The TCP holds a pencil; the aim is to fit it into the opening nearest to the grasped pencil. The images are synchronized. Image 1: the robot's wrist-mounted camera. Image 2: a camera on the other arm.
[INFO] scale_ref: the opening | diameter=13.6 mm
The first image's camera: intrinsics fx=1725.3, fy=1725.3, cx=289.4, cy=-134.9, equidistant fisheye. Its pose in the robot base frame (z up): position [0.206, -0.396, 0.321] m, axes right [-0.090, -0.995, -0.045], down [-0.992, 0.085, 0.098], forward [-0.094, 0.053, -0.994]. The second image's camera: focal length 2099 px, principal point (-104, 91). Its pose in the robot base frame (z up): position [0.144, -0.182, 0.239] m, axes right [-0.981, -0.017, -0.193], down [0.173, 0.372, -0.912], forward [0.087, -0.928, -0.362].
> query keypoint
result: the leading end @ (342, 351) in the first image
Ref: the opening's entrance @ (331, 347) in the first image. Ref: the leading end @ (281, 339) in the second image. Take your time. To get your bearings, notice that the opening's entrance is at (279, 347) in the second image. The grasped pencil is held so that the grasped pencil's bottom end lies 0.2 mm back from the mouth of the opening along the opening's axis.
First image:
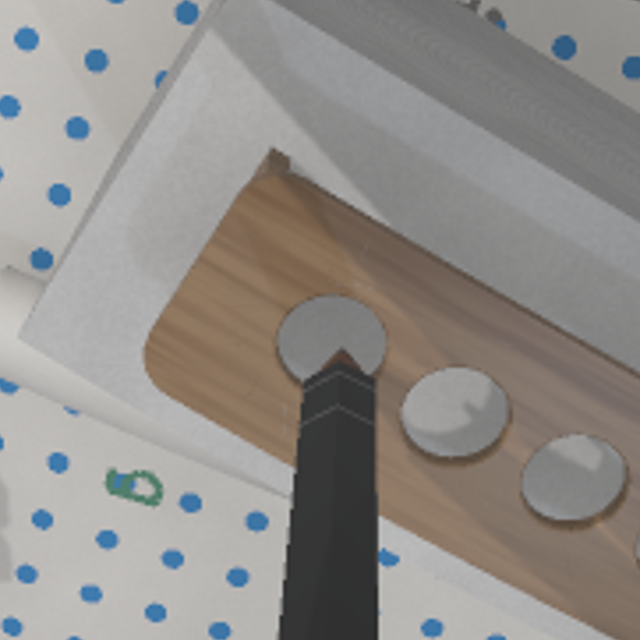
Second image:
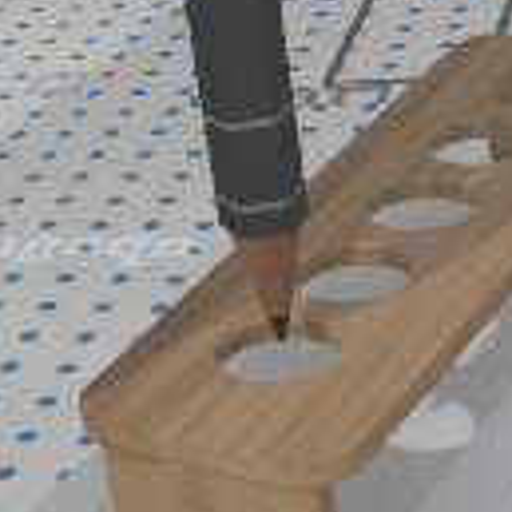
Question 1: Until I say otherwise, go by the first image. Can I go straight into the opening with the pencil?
Yes. It's lined up and straight, so slide it straight in.
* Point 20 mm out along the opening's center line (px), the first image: (327, 412)
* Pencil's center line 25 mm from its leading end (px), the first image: (338, 435)
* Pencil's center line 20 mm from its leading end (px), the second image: (258, 176)
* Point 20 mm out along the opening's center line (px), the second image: (255, 183)
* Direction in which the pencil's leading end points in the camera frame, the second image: [0.19, 0.91, 0.36]
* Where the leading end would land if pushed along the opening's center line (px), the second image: (281, 341)
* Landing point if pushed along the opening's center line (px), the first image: (342, 350)
